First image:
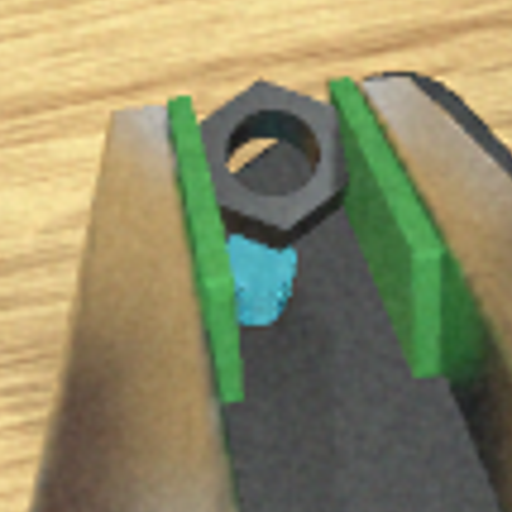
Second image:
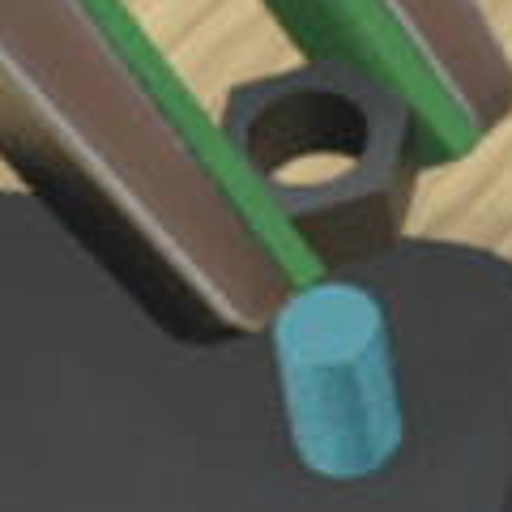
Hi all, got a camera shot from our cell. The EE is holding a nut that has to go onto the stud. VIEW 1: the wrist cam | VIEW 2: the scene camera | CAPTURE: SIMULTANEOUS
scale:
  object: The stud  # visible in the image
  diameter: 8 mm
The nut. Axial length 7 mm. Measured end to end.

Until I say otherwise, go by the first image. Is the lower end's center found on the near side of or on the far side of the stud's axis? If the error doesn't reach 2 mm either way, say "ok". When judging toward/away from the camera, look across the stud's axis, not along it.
far side
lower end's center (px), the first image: [269, 179]
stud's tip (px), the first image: [258, 258]
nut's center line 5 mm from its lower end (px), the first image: [272, 160]
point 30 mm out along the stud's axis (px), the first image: [273, 149]
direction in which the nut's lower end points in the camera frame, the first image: [0.08, 0.38, 0.92]
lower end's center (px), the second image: [320, 201]
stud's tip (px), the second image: [328, 323]
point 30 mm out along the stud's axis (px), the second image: [275, 42]
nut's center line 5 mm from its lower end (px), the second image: [311, 153]
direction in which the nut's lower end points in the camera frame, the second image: [0.04, 0.59, 0.81]
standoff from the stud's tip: 16.1 mm
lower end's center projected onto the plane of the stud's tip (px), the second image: [347, 346]
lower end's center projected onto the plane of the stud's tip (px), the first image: [261, 234]
